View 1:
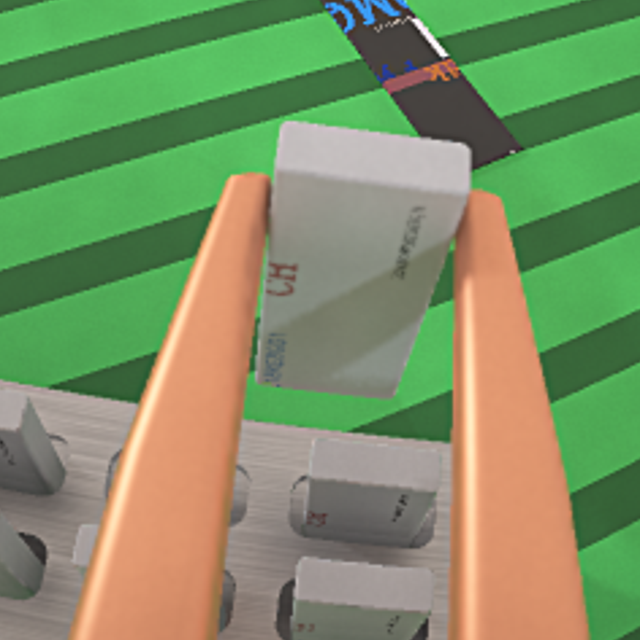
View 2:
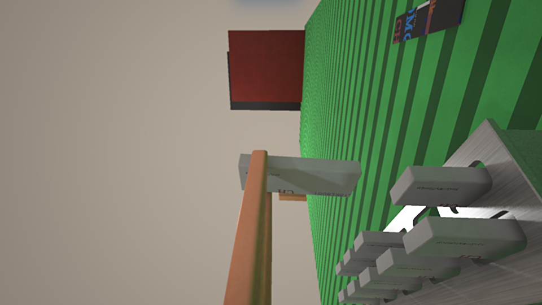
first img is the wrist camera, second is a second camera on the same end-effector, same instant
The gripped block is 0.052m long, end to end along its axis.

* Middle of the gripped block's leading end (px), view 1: (326, 372)
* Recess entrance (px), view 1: (176, 487)
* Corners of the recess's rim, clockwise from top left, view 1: (113, 444), (253, 466), (243, 530), (100, 507)
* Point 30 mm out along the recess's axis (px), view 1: (161, 425)
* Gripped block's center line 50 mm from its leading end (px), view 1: (372, 169)
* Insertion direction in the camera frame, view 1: [-0.11, 0.64, 0.76]
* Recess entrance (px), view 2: (425, 222)
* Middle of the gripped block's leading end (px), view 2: (354, 180)
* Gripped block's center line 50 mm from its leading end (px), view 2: (245, 173)
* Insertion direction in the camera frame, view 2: [1.00, 0.02, -0.06]
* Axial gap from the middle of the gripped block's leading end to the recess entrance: 40 mm
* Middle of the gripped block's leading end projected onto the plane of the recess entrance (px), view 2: (444, 182)
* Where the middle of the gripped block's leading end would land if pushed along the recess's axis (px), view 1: (315, 463)

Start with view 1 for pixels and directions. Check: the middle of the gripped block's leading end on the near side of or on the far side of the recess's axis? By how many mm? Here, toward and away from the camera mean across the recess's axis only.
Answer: Far side, 3 mm

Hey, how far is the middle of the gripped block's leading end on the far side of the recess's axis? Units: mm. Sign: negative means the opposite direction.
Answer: 3

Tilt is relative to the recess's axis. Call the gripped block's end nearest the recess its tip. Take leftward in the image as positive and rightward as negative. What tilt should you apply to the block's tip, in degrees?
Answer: -3°

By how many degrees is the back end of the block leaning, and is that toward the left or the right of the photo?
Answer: 3°, toward the right.

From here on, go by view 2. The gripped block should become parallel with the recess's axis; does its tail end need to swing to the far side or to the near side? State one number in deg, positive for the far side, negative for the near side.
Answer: 2
